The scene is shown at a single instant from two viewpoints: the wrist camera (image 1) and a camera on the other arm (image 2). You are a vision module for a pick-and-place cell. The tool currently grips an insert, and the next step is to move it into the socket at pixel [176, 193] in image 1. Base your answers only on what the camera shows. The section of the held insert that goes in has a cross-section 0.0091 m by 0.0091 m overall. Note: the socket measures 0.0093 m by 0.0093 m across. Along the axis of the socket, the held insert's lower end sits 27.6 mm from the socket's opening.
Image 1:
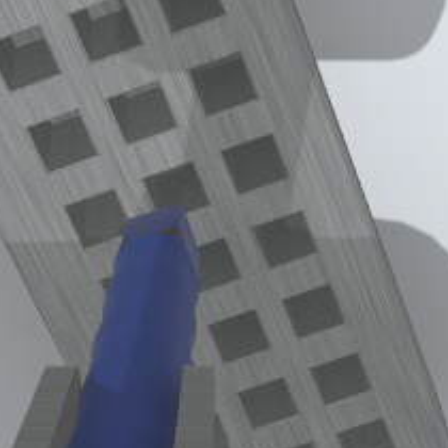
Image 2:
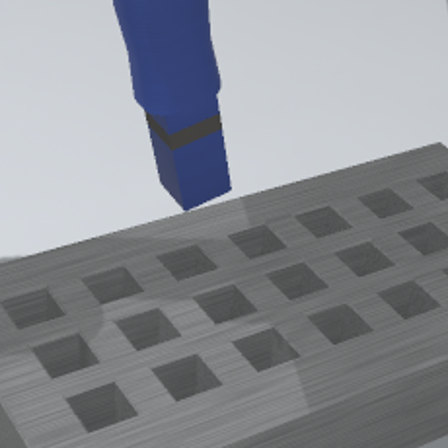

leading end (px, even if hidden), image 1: (163, 236)
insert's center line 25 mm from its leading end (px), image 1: (154, 291)
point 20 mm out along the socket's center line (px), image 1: (181, 251)
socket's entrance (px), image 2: (225, 301)
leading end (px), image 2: (196, 188)
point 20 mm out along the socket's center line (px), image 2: (232, 214)
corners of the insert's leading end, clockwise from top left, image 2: (162, 185), (206, 165), (230, 191), (185, 211)
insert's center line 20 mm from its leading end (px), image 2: (177, 87)
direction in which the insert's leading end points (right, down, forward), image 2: [0.13, 0.64, 0.76]
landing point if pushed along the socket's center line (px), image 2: (189, 314)
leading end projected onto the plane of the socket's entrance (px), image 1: (159, 156)
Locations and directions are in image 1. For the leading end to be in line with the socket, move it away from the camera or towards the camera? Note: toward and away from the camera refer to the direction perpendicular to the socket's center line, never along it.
away
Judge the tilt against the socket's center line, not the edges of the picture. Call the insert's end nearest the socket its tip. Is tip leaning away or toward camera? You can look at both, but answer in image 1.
away
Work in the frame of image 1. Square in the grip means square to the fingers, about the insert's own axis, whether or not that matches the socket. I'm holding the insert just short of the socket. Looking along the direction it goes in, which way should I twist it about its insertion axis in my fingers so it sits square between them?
Clockwise
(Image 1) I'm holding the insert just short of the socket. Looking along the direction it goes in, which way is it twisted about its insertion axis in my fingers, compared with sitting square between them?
Counterclockwise
